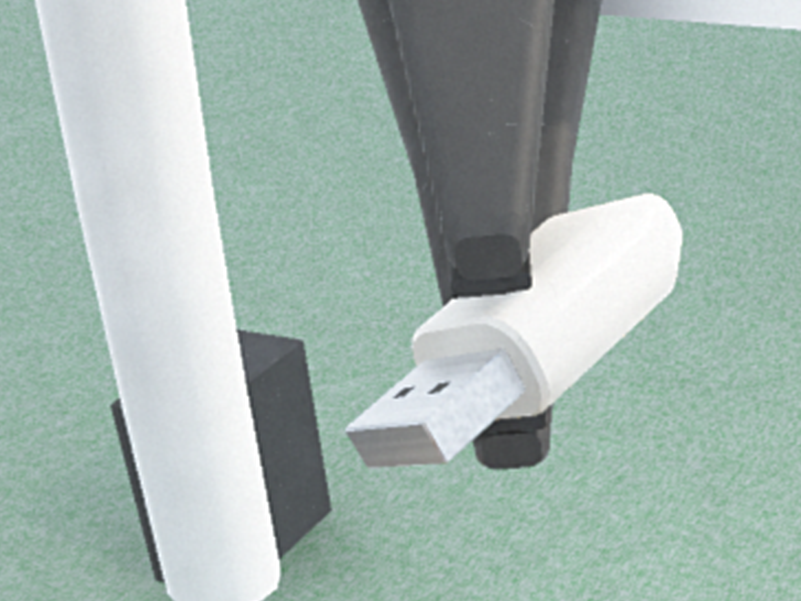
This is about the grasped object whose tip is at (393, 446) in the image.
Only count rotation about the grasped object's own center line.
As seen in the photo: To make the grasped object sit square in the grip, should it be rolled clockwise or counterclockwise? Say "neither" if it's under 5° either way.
clockwise

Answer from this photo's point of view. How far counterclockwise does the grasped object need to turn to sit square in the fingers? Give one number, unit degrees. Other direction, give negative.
-26
